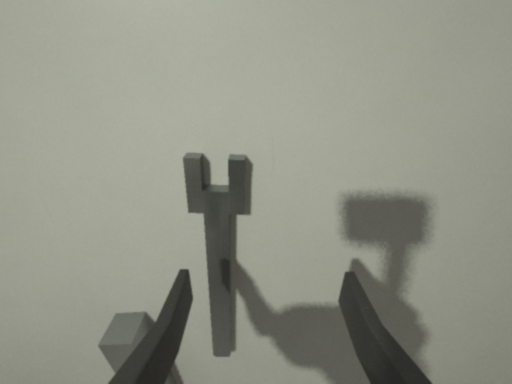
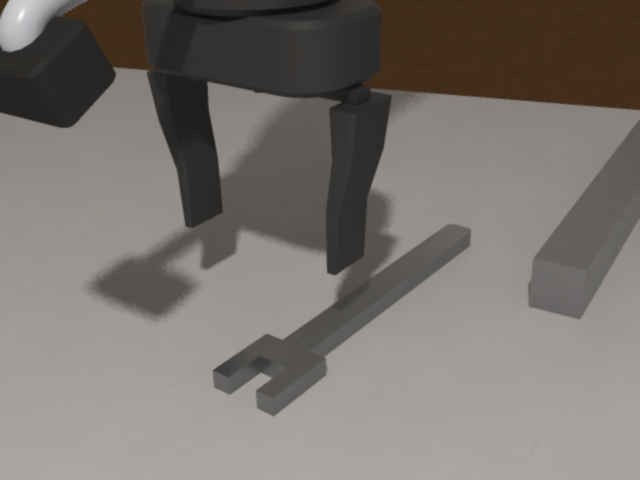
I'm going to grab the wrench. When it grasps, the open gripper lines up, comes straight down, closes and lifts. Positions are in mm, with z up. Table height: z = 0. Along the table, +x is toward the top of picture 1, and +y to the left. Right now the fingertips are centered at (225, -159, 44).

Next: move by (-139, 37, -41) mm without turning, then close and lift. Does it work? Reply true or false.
false

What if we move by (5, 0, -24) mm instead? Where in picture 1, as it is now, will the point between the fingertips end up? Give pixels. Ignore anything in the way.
(265, 249)

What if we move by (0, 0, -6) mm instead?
(266, 278)

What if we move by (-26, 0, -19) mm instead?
(264, 290)

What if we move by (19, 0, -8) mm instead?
(266, 249)

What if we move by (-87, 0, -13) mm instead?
(263, 355)

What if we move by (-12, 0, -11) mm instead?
(265, 285)

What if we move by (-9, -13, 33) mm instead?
(297, 360)

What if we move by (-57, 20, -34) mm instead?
(237, 304)
